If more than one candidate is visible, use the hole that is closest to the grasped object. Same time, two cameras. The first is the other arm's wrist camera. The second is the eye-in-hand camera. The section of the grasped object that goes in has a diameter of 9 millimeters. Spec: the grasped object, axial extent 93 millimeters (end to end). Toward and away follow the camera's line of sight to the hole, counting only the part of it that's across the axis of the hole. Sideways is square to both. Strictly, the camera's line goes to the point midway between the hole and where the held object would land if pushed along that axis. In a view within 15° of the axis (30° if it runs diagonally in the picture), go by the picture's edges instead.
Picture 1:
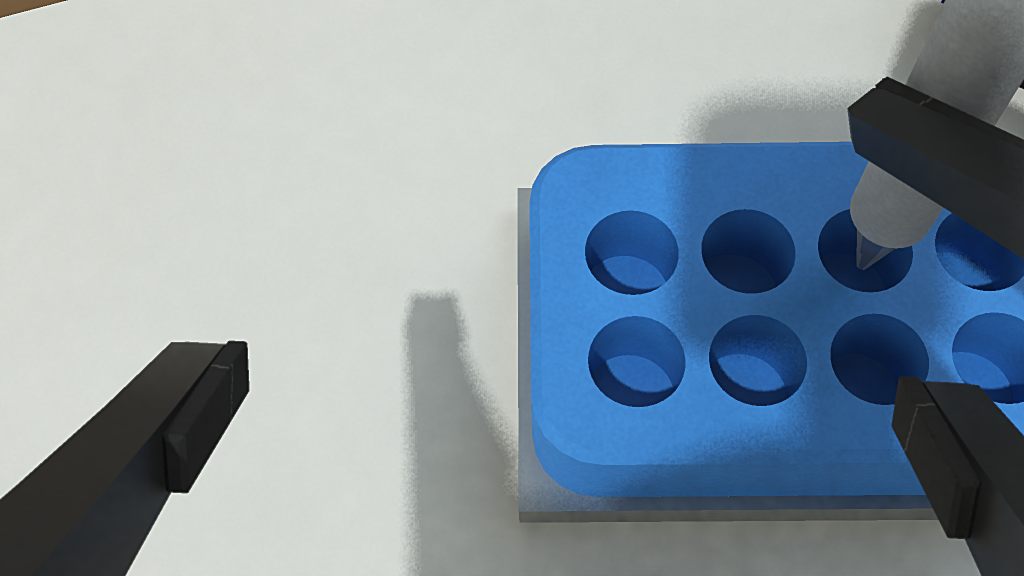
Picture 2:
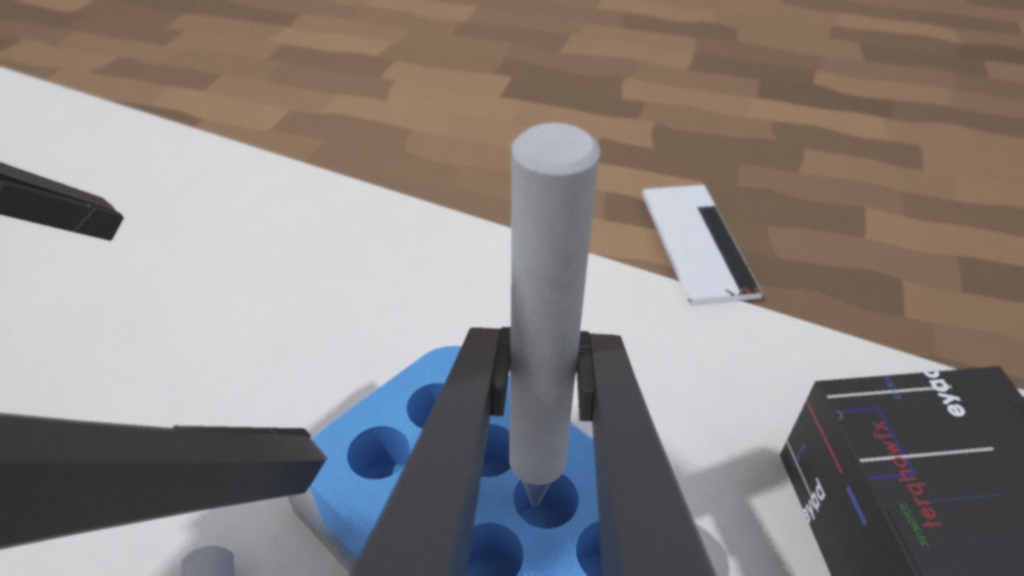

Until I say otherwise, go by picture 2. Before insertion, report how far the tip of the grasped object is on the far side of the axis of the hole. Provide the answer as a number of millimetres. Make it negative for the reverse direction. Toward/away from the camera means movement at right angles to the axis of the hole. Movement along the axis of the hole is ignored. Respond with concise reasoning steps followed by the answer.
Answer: Picture 2: tip at [535, 503], hole at [546, 498]
Picture 1: tip at [862, 264], hole at [865, 249]
Let g be the gap along the axis, d the offset away from picture 2's camera, and s the offset to the right in picture 2
s ≈ -2.3 mm
In picture 2 it looks -1.3 mm out along the axis: 0.49 g + 0.87 d + 0.01 s = -1.3
In picture 1 it looks 0.7 mm across the axis (right is positive): -0.94 d + 0.35 s = 0.7
Solving: g = 0.2 mm, d = -1.6 mm
Answer: -1.6

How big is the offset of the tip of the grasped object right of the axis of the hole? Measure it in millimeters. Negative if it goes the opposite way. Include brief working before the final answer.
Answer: Tip at [535, 503], hole at [546, 498]
Gap along the axis ≈ 0.2 mm
Pushed straight in, it lands at [535, 503]
Its miss has a component of 10.3 px left
Scale that way ≈ 4.53 px/mm
Offset = 10.3 / 4.53 = 2.3 mm
Answer: -2.3
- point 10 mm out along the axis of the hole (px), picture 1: [881, 219]
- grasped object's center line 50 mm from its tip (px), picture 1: [961, 83]
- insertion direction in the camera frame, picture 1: [0.02, 0.41, 0.91]
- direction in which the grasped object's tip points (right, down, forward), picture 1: [0.02, 0.41, 0.91]
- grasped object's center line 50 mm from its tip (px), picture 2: [543, 355]
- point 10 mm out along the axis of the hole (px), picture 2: [547, 473]
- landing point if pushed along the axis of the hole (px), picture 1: [862, 264]
